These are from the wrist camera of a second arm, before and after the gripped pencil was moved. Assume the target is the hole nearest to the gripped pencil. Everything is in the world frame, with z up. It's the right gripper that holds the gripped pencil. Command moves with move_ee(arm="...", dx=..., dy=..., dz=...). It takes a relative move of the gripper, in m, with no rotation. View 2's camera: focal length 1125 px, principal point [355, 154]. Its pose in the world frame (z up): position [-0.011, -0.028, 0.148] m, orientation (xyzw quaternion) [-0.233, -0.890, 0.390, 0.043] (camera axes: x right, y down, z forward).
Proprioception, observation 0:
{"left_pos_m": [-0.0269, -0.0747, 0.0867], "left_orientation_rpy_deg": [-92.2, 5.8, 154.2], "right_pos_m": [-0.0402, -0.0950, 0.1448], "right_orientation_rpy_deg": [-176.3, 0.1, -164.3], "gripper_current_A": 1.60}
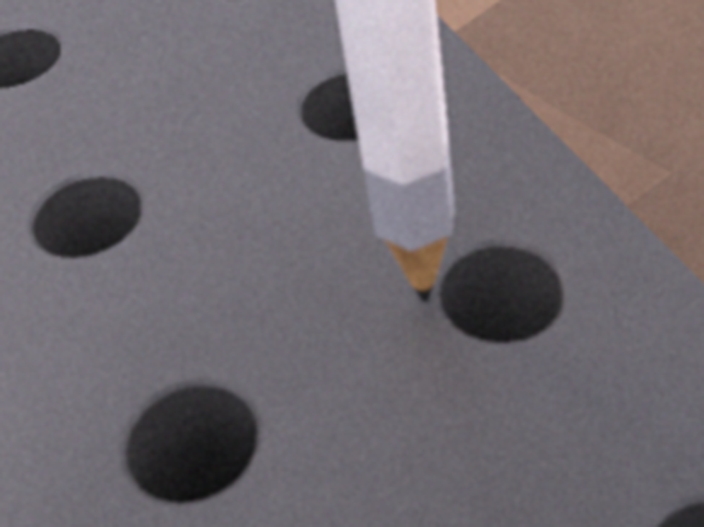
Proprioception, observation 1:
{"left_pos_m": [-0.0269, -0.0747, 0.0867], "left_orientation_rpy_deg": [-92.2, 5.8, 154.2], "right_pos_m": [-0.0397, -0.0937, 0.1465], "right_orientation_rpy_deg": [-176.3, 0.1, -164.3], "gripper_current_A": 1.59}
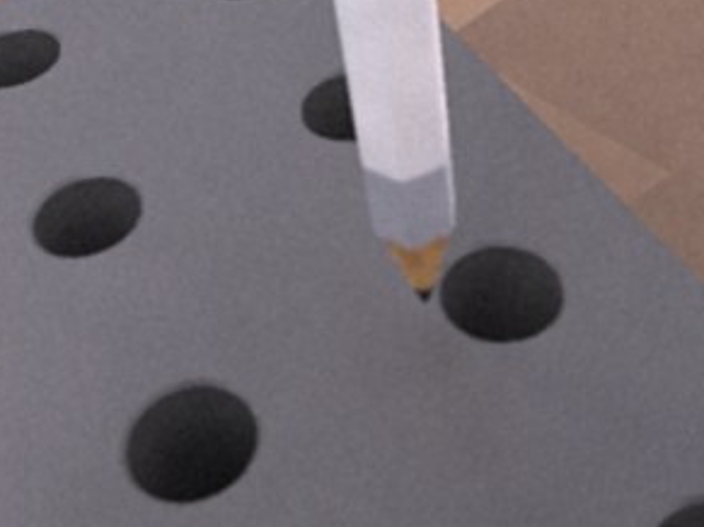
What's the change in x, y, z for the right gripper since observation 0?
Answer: [0.0005, 0.0013, 0.0017]
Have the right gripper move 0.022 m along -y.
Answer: move_ee(arm="right", dx=0.0000, dy=-0.0220, dz=0.0000)
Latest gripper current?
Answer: 1.59 A
